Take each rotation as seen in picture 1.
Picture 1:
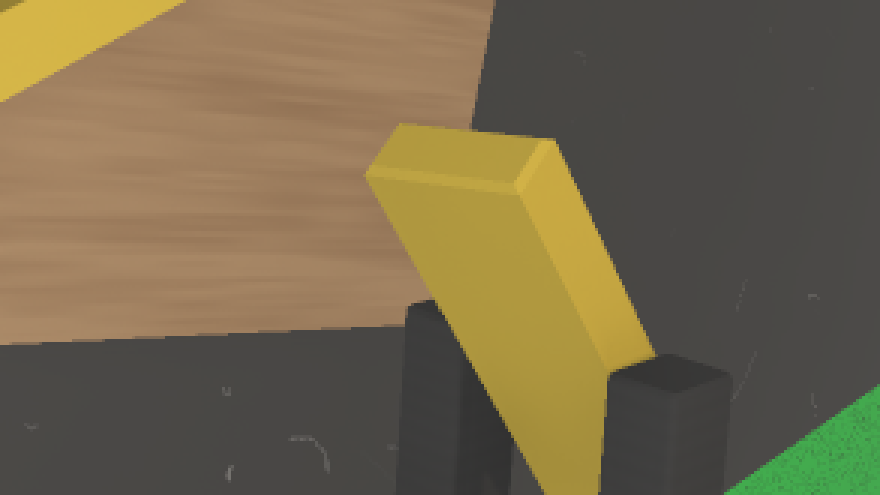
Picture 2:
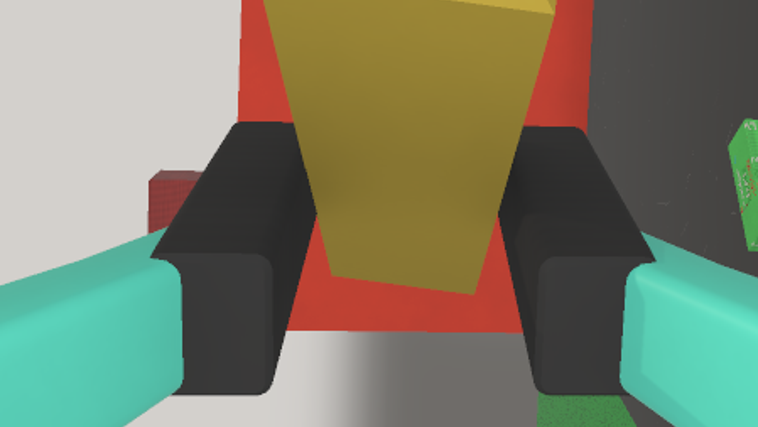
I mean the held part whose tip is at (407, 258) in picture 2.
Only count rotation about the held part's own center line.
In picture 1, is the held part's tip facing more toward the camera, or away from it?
Toward

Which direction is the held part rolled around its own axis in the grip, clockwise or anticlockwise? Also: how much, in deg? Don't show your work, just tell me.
Anticlockwise, 7°

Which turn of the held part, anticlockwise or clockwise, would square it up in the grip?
Clockwise
